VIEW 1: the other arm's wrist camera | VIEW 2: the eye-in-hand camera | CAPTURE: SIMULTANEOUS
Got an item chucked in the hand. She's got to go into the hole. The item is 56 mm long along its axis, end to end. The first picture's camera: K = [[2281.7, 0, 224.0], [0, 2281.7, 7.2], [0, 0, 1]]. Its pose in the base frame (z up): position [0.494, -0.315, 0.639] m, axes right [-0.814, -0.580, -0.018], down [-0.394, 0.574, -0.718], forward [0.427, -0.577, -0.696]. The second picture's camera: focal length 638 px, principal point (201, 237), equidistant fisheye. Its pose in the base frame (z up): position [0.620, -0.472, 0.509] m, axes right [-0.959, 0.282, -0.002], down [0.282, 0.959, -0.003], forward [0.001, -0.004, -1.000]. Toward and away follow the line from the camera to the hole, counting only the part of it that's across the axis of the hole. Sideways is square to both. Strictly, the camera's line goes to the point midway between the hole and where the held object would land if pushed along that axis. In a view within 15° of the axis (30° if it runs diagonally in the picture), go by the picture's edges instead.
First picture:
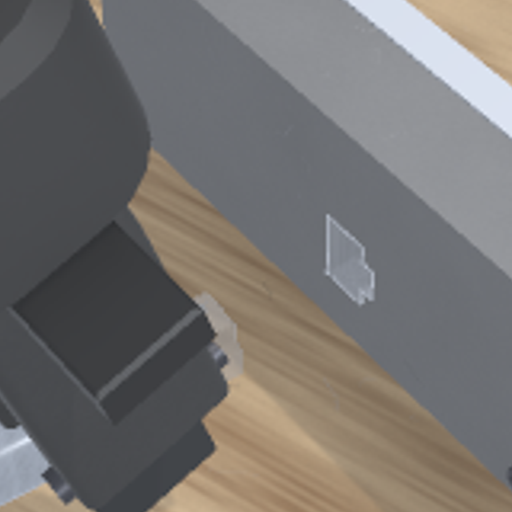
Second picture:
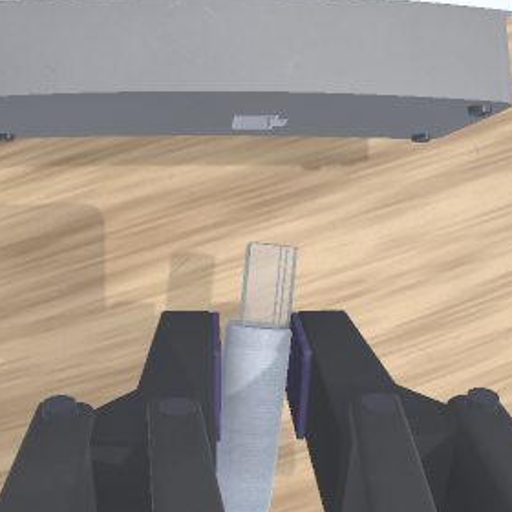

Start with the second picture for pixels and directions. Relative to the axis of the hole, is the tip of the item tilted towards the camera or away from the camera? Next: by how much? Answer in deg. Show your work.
Tip at (266, 244)
50 mm back along its center line: (238, 500)
If it were straight, that would be at (263, 498)
The difference has a component of 3.0 px towards the camera
At about 1.97 px/mm, that's 3.0 / 1.97 = 1.5 mm
Its tail end leans asin(1.5 / 50) = 2° that way, so its tip points away from the camera
=> Away, 2 degrees

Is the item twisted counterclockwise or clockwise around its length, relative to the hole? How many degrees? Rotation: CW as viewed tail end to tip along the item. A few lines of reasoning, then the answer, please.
Across its tip, its midline runs from (243, 241) to (290, 246)
Matched to the hole, that would run from (243, 241) to (290, 246)
So it's rolled about 0°
=> 0 degrees

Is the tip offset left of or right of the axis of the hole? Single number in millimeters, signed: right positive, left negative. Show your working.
Tip at (266, 244), hole at (253, 122)
Gap along the axis ≈ 23.6 mm
Pushed straight in, it lands at (265, 118)
Its miss has a component of 12.2 px right
Scale that way ≈ 5.24 px/mm
Offset = 12.2 / 5.24 = 2.3 mm
=> 2.3

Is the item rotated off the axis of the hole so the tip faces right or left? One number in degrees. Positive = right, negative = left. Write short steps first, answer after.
Tip at (266, 244)
50 mm back along its center line: (238, 500)
If it were straight, that would be at (263, 498)
The difference has a component of 24.6 px left
At about 5.12 px/mm, that's 24.6 / 5.12 = 4.8 mm
Its tail end leans asin(4.8 / 50) = 6° that way, so its tip points right
=> 6

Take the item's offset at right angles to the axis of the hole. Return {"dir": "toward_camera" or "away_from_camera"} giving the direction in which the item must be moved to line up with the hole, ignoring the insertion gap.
{"dir": "away_from_camera"}
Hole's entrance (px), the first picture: (344, 260)
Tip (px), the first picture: (222, 334)
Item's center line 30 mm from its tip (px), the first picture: (28, 431)
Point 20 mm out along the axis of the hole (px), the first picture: (234, 331)
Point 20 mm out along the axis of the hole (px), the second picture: (254, 225)
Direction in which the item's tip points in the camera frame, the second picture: [0.10, -0.99, 0.02]
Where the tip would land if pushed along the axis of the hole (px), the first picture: (354, 249)
